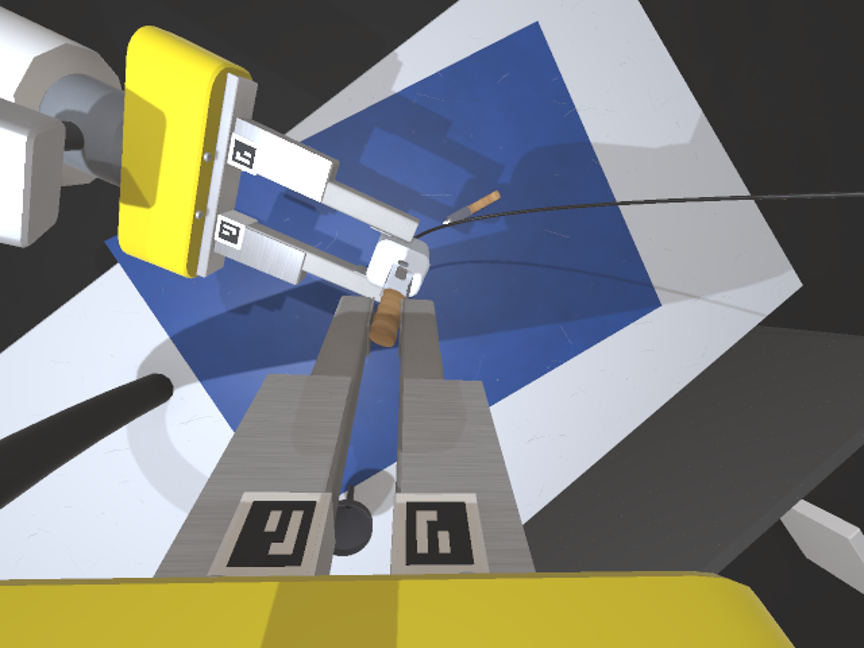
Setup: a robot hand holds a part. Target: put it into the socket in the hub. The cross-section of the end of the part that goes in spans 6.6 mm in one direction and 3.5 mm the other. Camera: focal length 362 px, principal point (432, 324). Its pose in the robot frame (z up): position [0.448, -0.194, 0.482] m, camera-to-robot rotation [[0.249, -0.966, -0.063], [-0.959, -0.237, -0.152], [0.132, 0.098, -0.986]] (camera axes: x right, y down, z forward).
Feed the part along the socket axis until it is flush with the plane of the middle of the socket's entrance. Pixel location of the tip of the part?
(403, 263)
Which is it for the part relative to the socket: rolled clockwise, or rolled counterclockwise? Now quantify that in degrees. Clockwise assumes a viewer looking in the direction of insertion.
Can't tell exactly from this view: probably between 27° clockwise and 4° counterclockwise. A closer look or another angle would help.
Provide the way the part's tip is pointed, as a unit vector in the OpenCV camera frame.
[0.02, -0.46, 0.89]
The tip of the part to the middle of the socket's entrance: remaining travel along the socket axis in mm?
Can't tell exactly at this size: about 3 to 27 mm. A closer look would settle it.
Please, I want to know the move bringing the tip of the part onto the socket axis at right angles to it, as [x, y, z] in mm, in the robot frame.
[0.0, 0.0, 0.0]
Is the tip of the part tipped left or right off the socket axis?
Right
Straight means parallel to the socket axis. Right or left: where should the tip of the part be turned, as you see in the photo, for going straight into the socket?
left
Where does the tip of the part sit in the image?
(402, 269)
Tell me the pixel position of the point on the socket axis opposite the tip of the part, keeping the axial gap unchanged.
(402, 269)
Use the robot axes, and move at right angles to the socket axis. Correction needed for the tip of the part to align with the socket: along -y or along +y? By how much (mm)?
0.0 mm
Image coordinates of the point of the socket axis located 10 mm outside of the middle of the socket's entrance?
(402, 269)
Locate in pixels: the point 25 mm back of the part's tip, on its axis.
(397, 284)
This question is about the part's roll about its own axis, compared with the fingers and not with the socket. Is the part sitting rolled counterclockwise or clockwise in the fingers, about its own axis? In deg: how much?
Can't tell exactly from this view: probably between 42° clockwise and 10° clockwise. A closer look or another angle would help.
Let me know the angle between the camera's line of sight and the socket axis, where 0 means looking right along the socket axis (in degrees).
19
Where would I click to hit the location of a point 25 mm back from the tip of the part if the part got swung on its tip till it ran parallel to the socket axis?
(399, 285)
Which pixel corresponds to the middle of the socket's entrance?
(403, 263)
